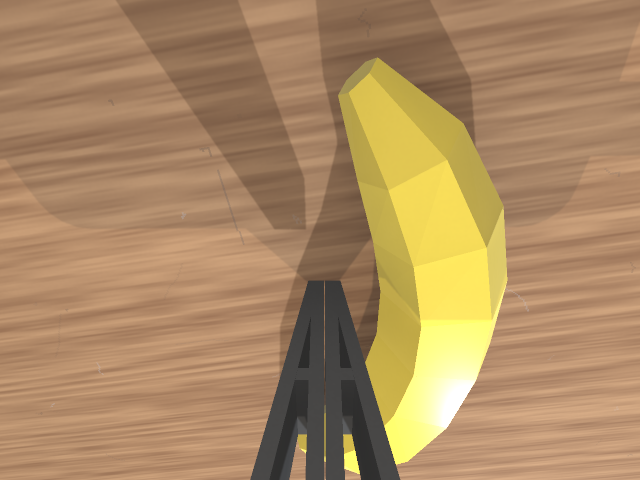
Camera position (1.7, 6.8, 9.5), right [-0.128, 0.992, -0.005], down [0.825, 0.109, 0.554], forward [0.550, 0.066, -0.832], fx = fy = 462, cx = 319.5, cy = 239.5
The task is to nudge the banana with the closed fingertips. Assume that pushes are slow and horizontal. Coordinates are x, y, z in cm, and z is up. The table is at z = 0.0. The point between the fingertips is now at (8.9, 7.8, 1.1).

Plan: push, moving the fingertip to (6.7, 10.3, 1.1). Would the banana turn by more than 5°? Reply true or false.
true

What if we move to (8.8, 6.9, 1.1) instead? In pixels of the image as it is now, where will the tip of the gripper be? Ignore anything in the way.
(288, 293)

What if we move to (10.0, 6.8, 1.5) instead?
(277, 339)

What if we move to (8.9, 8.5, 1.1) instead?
(357, 305)

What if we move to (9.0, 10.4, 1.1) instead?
(432, 315)
